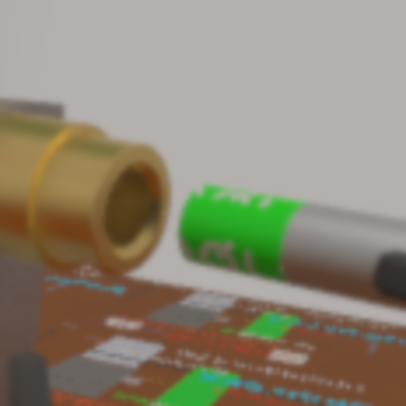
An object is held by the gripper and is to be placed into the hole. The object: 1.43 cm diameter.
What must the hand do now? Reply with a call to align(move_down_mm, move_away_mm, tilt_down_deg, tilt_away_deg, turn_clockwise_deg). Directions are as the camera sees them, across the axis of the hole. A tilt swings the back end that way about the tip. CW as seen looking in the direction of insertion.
align(0.0, -0.1, 0, 0, 0)
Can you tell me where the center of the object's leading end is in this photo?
[198, 223]
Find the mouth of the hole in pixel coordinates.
[134, 210]
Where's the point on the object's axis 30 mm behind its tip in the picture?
[353, 255]
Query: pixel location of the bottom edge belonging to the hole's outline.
[125, 249]
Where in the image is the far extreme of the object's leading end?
[219, 227]
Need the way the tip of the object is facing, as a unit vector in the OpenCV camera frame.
[-0.74, -0.24, 0.62]
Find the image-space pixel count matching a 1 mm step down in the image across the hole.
5.5
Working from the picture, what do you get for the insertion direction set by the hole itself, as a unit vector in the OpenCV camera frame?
[-0.74, -0.24, 0.62]
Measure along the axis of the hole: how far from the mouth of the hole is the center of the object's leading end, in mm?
14 mm
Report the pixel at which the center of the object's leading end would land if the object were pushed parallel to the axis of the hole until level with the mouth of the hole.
[134, 210]
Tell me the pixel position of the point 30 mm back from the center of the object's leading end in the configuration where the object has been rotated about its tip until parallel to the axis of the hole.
[353, 255]
